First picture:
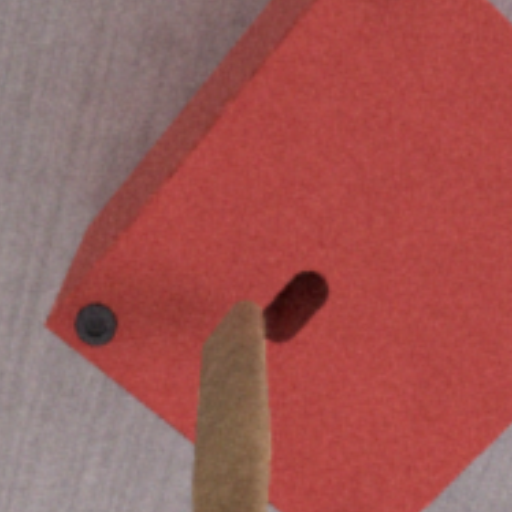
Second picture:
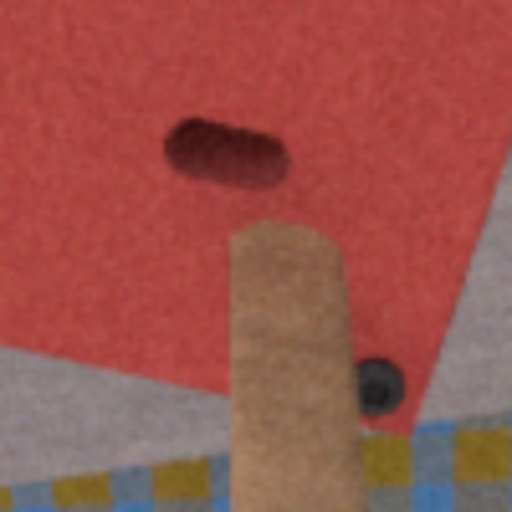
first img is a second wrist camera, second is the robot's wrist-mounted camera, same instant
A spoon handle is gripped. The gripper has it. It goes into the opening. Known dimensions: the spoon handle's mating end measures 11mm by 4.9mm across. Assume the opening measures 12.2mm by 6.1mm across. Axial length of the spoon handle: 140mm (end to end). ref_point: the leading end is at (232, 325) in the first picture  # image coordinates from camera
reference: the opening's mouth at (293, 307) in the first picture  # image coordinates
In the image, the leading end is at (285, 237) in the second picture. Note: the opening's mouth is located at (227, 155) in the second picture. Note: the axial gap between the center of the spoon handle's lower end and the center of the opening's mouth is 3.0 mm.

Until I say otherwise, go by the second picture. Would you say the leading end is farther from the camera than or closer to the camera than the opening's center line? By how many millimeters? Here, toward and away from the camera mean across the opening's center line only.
Farther, 7 mm

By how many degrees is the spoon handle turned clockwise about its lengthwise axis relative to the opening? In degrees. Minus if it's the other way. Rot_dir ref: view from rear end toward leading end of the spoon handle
-4

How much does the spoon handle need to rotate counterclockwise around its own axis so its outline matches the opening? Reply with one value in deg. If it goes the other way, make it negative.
-4
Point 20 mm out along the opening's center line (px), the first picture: (300, 351)
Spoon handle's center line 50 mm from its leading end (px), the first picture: (231, 467)
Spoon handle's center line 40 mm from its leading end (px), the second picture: (296, 451)
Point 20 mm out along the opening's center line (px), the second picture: (226, 249)
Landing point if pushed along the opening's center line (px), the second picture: (284, 224)
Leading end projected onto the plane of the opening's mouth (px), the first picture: (232, 319)

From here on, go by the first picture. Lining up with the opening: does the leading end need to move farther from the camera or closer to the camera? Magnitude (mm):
Closer, 1 mm

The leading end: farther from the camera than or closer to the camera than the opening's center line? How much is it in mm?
Farther, 1 mm
